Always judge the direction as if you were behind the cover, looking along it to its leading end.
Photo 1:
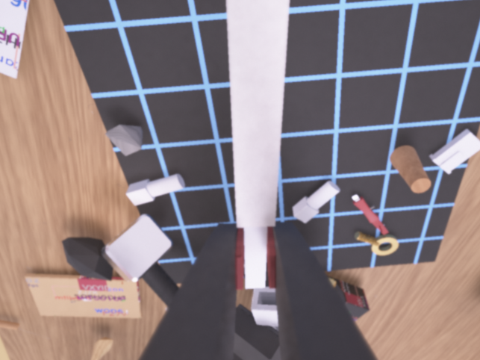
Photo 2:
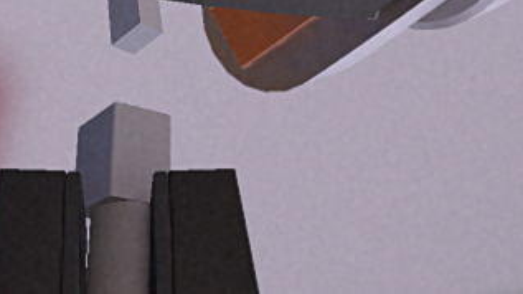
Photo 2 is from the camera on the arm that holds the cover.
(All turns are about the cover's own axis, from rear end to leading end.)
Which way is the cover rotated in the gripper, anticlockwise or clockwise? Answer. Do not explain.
clockwise
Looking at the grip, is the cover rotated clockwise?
yes
